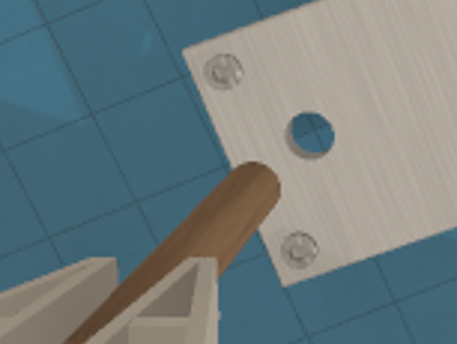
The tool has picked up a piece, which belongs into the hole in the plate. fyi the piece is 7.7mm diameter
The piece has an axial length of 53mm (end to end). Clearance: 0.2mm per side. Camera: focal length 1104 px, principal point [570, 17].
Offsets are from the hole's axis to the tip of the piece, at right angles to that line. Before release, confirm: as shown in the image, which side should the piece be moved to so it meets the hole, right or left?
Right
